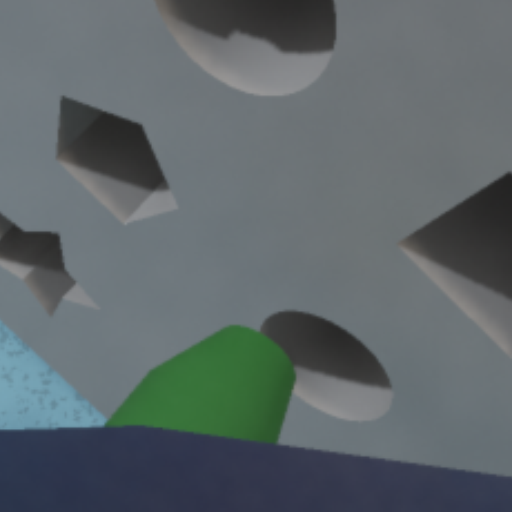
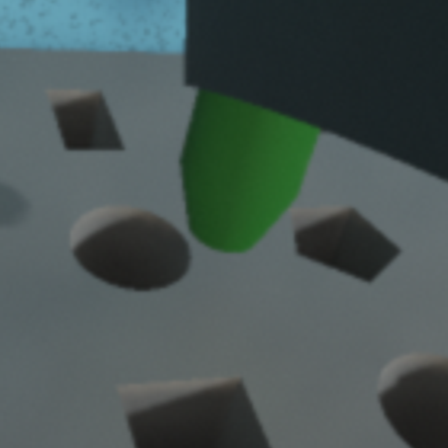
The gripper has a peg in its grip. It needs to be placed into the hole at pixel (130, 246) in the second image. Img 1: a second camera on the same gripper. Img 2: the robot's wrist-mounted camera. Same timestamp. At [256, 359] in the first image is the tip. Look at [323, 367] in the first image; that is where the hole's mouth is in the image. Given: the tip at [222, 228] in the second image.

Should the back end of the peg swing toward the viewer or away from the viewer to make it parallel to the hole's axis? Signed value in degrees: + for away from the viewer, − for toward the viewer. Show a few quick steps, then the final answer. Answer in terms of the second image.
If it were straight, the peg would be seen about 52° from end-on
It's seen about 52° from end-on
Its back end leans 52 - 52 = 0°
Answer: 0
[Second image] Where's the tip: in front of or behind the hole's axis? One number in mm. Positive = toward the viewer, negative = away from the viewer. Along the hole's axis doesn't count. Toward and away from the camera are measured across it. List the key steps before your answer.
The second image: tip at [222, 228], hole at [130, 246]
The first image: tip at [256, 359], hole at [323, 367]
Let g be the gap along the axis, d the offset away from the second image's camera, and s the offset to the right in the second image
s ≈ 16.3 mm
In the second image it looks 7.3 mm out along the axis: 0.76 g + 0.65 d - 0.04 s = 7.3
In the first image it looks -8.6 mm across the axis (right is positive): -0.66 d - 0.75 s = -8.6
Solving: g = 15.2 mm, d = -5.5 mm
Answer: 5.5
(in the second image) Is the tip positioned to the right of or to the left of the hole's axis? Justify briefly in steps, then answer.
Tip at [222, 228], hole at [130, 246]
Gap along the axis ≈ 14.9 mm
Pushed straight in, it lands at [205, 286]
Its miss has a component of 82.8 px to the right
Scale that way ≈ 5.08 px/mm
Offset = 82.8 / 5.08 = 16.3 mm
Answer: right
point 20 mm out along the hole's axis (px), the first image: [258, 454]
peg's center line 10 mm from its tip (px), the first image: [219, 406]
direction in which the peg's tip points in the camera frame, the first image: [0.59, -0.71, 0.39]
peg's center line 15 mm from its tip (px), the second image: [242, 164]
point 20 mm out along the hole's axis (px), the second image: [149, 167]
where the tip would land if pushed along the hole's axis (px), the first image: [308, 292]
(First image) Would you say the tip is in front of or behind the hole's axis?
in front
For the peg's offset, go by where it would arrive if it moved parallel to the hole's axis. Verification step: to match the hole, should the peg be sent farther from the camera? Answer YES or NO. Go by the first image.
YES
